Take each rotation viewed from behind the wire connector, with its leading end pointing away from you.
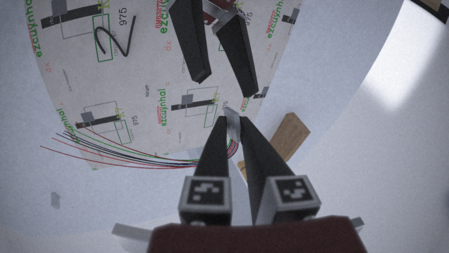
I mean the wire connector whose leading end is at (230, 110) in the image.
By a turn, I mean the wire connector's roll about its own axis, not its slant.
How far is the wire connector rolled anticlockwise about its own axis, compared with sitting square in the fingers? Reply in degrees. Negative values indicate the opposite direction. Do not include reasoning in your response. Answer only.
-26
